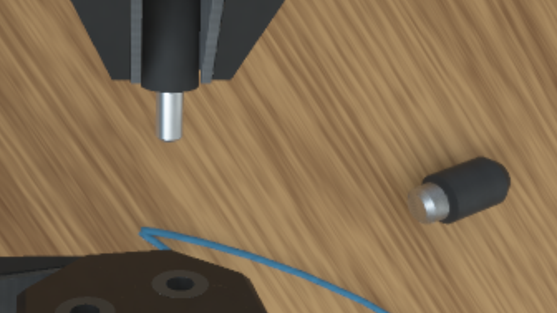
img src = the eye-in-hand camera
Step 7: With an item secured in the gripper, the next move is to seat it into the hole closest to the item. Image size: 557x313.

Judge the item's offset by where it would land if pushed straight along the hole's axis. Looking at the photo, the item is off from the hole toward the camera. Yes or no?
No

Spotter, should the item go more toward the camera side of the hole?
Yes

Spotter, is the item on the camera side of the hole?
No

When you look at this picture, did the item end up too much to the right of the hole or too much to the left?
left

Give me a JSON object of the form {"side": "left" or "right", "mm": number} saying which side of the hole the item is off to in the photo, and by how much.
{"side": "left", "mm": 2}

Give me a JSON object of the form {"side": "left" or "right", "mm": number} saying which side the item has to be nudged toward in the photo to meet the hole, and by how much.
{"side": "right", "mm": 2}
